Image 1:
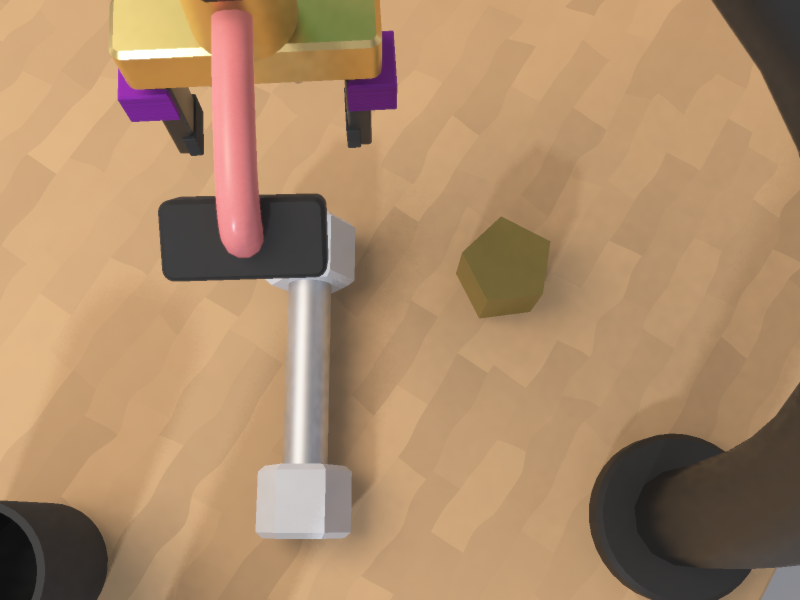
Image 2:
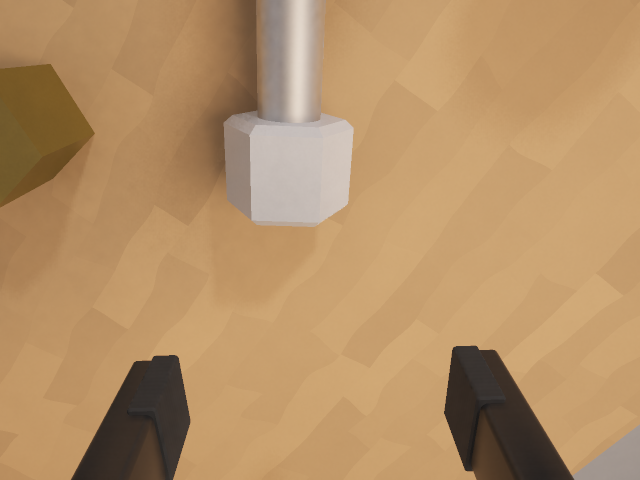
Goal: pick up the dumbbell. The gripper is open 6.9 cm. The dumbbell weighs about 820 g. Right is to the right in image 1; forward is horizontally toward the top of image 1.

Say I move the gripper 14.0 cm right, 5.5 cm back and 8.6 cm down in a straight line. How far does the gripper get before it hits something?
About 12.8 cm
